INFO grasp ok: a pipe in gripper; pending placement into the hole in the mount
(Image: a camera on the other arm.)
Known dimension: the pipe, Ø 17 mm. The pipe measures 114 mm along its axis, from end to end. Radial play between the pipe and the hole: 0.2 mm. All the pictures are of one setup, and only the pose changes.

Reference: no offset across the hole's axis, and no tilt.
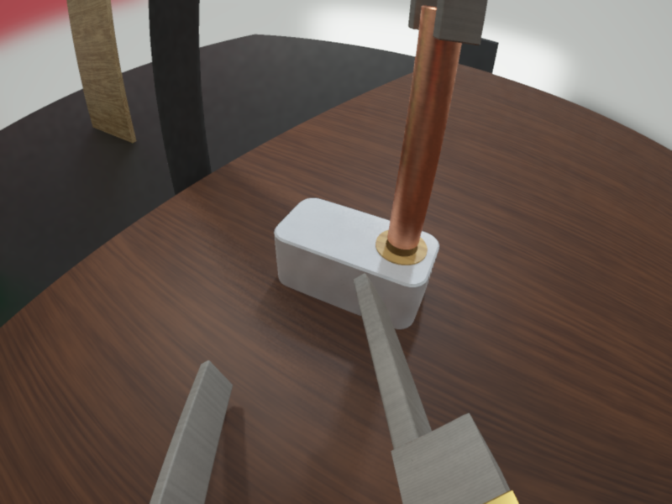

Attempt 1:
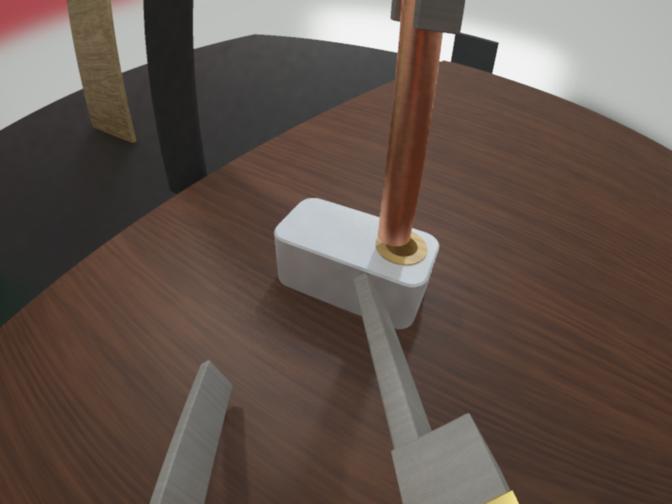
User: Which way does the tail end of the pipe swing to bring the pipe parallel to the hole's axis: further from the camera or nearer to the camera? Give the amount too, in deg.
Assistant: nearer, 2 degrees
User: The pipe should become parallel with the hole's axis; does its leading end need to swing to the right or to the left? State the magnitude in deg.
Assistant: left, 1 degree
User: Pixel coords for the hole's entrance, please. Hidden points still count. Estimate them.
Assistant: (401, 245)
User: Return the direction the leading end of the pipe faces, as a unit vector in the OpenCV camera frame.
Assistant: [-0.03, 0.76, 0.65]
